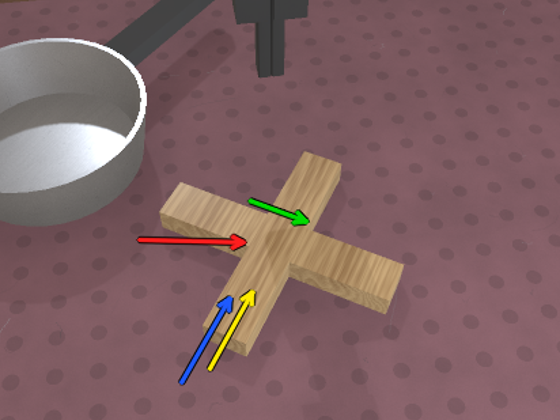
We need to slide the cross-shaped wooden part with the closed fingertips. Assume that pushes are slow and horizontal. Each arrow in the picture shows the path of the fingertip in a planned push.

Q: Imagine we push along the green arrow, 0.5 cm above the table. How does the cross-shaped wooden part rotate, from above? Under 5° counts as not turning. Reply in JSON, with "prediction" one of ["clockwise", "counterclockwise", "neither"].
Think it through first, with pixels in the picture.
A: The push goes from (250, 201) to (305, 221).
In the picture, it goes mostly right.
The center of mass is at (278, 245).
The push's line passes above the center of mass.
Pushing right, above the center of mass, turns it clockwise.
Answer: {"prediction": "clockwise"}
